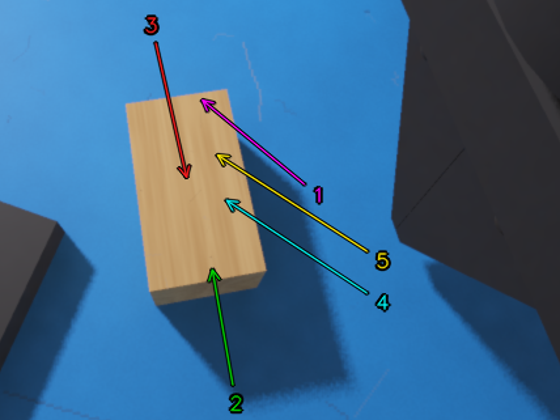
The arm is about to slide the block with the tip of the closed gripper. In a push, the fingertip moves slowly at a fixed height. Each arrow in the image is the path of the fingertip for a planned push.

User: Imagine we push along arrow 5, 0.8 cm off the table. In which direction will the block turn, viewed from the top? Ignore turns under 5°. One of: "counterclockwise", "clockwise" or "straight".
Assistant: counterclockwise
